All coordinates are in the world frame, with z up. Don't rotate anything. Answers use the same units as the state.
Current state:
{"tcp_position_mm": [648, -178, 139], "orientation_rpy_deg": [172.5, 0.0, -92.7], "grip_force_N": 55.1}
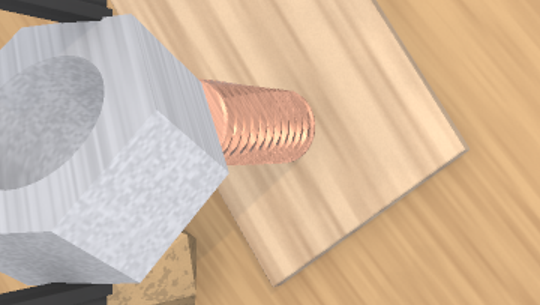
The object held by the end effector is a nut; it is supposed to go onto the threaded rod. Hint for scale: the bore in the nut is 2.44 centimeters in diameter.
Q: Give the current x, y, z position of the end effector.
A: [648, -178, 139]
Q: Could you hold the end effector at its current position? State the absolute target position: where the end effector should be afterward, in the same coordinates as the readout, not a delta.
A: [648, -178, 139]
